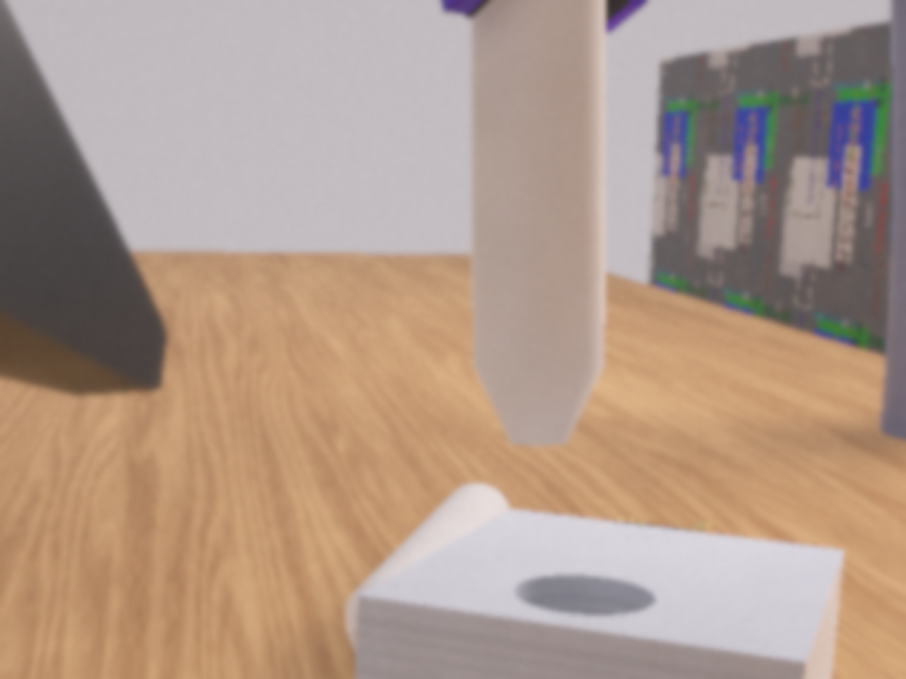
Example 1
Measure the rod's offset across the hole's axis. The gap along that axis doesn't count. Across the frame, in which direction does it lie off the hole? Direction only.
left

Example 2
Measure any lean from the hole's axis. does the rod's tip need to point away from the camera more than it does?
yes

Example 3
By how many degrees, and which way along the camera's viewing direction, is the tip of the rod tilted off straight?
6° toward the camera

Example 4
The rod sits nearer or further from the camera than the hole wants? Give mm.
Further, 12.8 mm.

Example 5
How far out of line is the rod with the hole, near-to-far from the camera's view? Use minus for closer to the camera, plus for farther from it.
+12.8 mm

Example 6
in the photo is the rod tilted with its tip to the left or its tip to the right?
right

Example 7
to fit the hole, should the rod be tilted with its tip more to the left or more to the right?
left
